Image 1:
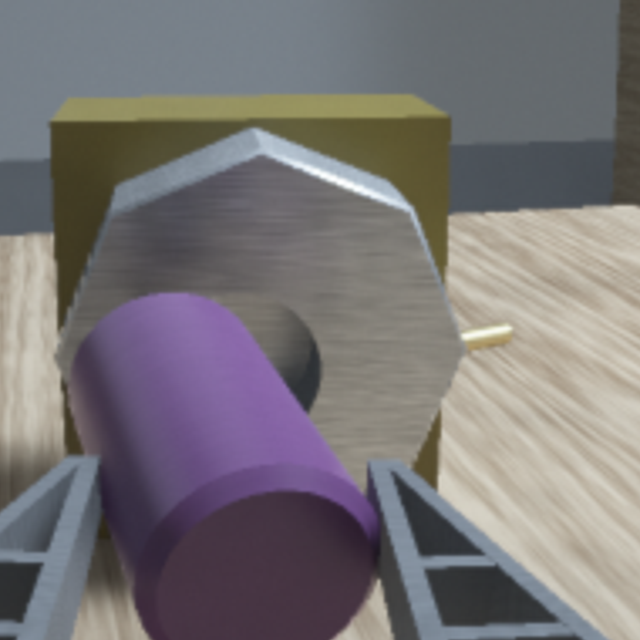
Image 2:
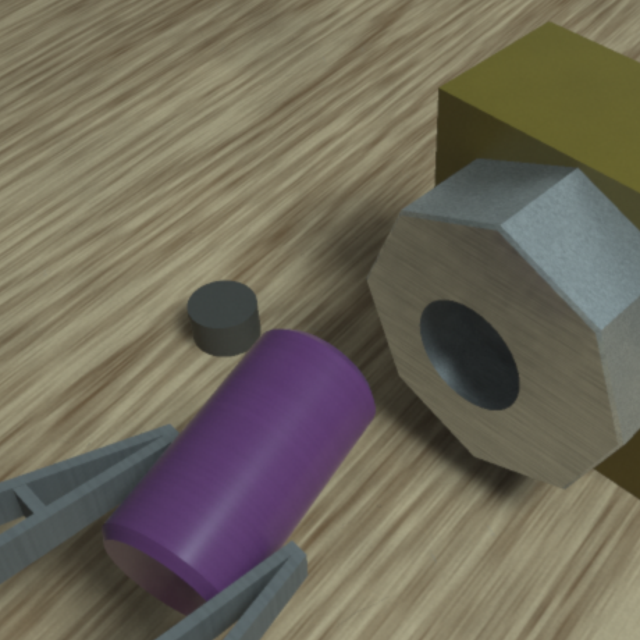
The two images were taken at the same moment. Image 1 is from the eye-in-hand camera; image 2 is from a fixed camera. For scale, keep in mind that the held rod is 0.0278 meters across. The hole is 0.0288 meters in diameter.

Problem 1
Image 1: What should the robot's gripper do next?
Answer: Swing the held rod's tail end 12 degrees left and 7 degrees toward the camera, pivoting on its leading end. Move the held rod 12 mm right and 12 mm away from the camera. Then push it straight in.
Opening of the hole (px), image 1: (238, 373)
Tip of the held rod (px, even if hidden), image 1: (162, 377)
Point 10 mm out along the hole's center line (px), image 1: (241, 393)
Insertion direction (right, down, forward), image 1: [-0.09, -0.19, 0.98]
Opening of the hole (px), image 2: (468, 356)
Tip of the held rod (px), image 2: (321, 372)
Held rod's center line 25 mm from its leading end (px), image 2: (249, 466)
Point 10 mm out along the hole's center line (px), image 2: (438, 381)
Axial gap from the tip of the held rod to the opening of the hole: 32 mm
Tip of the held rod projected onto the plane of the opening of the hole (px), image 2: (427, 292)
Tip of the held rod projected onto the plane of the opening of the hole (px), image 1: (164, 313)
